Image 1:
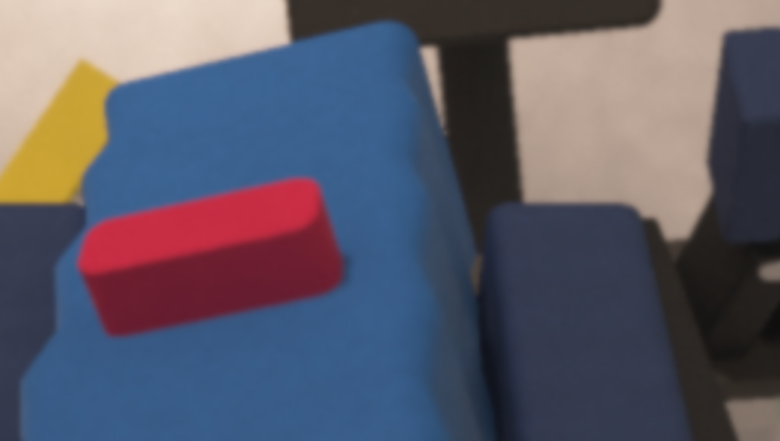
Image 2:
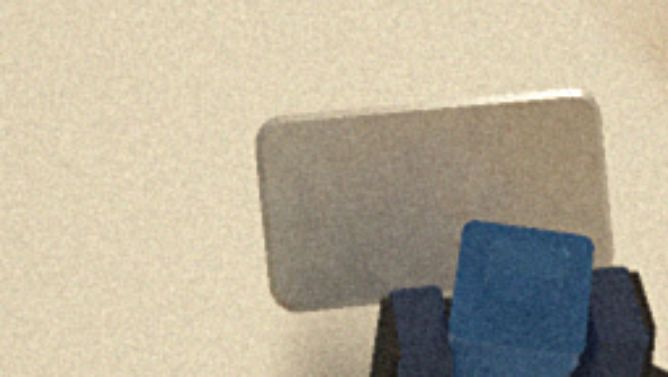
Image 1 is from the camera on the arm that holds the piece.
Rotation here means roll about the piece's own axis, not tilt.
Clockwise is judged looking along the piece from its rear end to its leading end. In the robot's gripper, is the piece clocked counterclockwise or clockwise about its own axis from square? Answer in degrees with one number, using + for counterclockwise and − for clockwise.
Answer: 16

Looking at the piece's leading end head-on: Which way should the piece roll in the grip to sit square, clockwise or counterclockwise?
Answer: counterclockwise

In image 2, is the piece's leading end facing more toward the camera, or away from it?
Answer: toward

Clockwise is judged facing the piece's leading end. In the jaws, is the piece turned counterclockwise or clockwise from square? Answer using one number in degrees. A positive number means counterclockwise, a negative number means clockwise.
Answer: -16
